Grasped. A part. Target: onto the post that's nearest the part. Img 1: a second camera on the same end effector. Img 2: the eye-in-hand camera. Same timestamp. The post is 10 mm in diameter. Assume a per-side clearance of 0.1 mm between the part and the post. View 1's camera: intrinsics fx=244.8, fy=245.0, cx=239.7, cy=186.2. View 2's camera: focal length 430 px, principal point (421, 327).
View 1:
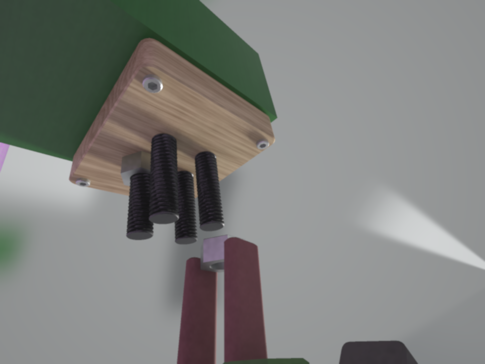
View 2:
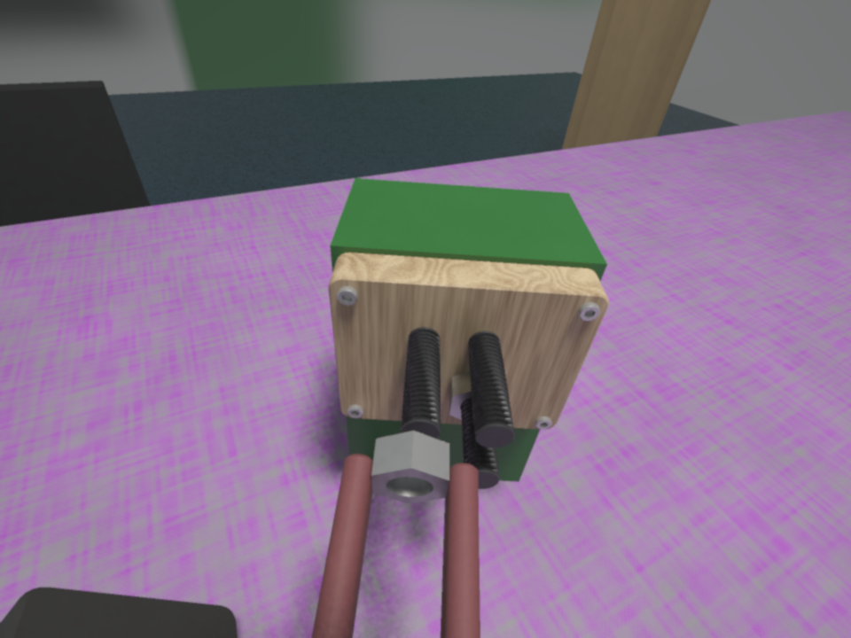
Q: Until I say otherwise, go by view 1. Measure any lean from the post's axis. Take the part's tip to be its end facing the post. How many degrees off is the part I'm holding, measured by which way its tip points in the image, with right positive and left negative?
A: 4°
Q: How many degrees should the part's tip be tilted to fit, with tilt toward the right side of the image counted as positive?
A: -4°
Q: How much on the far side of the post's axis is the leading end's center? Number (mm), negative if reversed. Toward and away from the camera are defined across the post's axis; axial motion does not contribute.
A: 1
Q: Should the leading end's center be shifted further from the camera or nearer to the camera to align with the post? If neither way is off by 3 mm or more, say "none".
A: none
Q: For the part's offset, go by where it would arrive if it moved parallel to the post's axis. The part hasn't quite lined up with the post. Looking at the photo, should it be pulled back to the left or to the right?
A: It should be pulled back to the left.
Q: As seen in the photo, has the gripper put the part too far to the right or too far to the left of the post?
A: It has put it too far to the right.
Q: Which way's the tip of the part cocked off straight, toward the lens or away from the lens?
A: Away
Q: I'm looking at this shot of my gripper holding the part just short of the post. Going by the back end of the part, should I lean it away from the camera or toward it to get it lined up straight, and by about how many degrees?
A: Away from the camera, 4°
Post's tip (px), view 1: (212, 227)
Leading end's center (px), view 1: (222, 243)
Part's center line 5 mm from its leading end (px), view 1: (223, 256)
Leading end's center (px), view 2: (412, 450)
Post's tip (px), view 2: (420, 433)
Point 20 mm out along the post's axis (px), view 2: (417, 514)
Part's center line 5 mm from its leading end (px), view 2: (410, 471)
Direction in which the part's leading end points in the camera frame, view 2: [0.04, -0.73, 0.68]
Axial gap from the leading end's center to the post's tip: 7 mm
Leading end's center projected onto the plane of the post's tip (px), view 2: (413, 425)
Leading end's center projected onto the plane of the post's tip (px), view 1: (220, 226)
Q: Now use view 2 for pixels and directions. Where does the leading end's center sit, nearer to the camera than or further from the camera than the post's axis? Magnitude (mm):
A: 3 mm nearer
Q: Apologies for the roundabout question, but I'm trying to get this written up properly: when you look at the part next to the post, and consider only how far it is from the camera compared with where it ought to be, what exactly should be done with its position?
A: Move it farther from the camera
